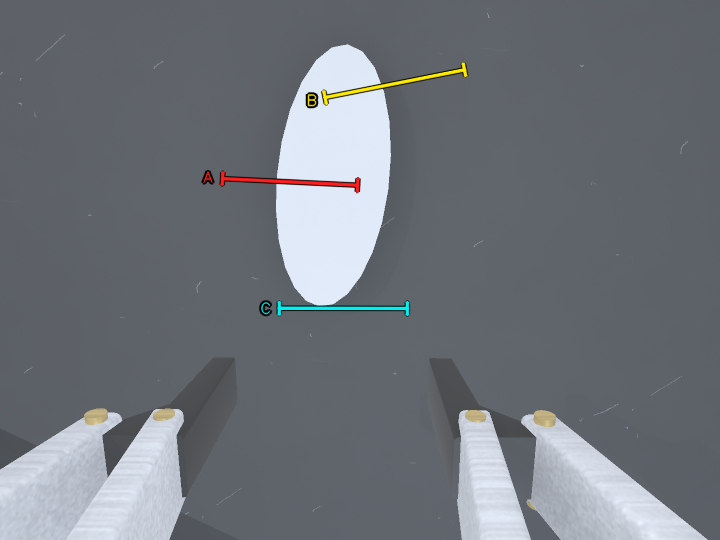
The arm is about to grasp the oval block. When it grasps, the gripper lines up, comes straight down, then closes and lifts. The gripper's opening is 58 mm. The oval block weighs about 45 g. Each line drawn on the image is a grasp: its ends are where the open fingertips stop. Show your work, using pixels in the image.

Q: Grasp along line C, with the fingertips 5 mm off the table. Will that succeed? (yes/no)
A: Open fingertips: [279, 308] and [407, 308]
Way in: clear.
The fingers overlap it by 8 mm from their tips.
They meet a corner or a slope.
That's too steep for friction to hold.
Answer: no
